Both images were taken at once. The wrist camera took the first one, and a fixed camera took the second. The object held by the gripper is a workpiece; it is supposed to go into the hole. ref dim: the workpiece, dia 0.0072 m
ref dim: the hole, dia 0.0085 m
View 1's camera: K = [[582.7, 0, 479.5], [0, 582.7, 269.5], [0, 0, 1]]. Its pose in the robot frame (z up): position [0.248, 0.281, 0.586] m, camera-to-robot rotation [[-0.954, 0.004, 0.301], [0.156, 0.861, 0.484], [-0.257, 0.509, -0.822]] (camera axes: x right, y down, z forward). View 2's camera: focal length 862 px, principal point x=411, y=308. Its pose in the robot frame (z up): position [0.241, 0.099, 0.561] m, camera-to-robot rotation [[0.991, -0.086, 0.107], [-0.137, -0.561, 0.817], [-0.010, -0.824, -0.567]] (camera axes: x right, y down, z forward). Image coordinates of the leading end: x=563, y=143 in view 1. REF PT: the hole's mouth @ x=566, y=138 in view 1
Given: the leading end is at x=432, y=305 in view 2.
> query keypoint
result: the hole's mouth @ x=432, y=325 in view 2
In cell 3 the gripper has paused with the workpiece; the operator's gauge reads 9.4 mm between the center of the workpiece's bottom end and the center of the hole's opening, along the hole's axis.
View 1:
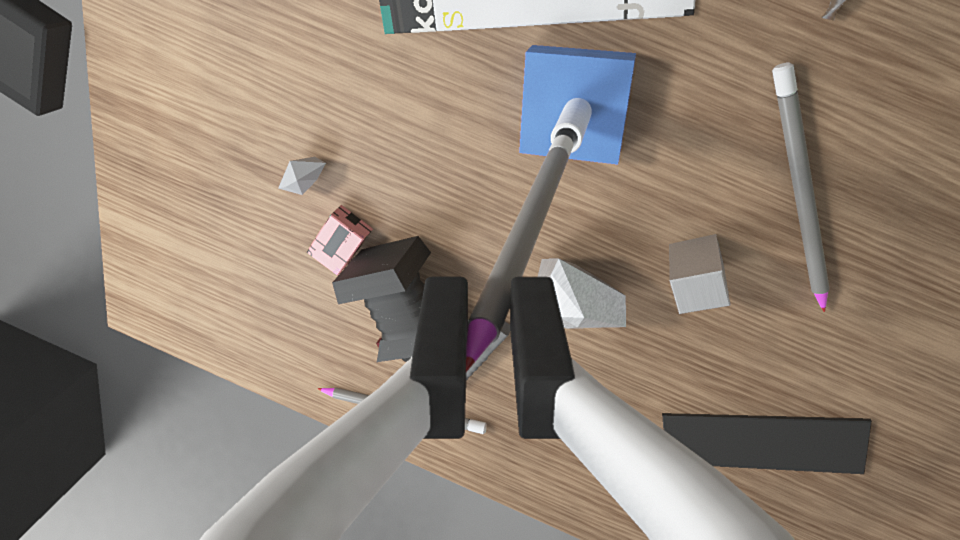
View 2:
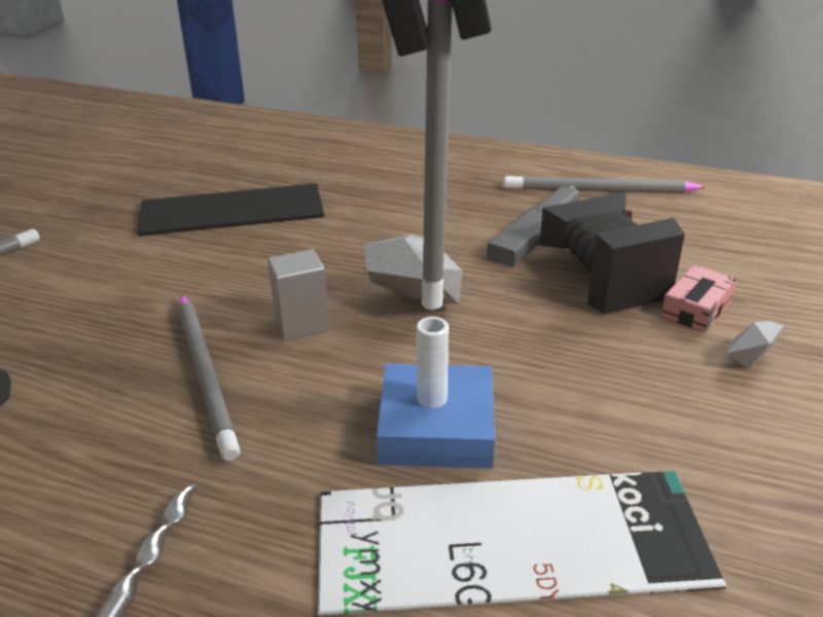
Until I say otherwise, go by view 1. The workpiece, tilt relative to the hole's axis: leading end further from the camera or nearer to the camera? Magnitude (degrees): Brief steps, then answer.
Leading end at x=563, y=143
50 mm back along its center line: x=534, y=210
If it were straight, that would be at x=538, y=203
The difference has a component of 8.0 px further from the camera
At about 3.23 px/mm, that's 8.0 / 3.23 = 2.5 mm
Its rear end leans asin(2.5 / 50) = 3° that way, so its leading end points nearer to the camera
Answer: 3° nearer
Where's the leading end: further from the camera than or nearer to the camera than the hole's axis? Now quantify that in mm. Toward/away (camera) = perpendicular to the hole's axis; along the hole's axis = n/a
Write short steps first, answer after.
View 1: leading end at x=563, y=143, hole at x=566, y=138
View 2: leading end at x=432, y=305, hole at x=432, y=325
Let g be the gap along the axis, d the offset away from view 1's camera, and s the offset to the right in view 1
s ≈ -0.2 mm
In view 1 it looks 2.0 mm out along the axis: 0.34 g + 0.94 d = 2.0
In view 2 it looks 6.9 mm out along the axis: 0.81 g + 0.56 d + 0.18 s = 6.9
Solving: g = 9.5 mm, d = -1.3 mm
Answer: 1.3 mm nearer
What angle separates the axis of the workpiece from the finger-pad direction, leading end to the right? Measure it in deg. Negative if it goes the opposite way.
16
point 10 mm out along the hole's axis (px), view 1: x=562, y=148
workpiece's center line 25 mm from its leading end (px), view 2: x=433, y=242
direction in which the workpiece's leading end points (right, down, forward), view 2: [-0.01, 0.85, 0.53]
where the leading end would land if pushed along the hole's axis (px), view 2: x=432, y=327
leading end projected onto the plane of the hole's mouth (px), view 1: x=567, y=135
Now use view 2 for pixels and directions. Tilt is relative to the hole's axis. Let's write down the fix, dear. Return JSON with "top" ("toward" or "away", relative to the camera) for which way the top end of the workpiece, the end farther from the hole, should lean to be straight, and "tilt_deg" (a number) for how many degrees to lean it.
{"top": "toward", "tilt_deg": 3}
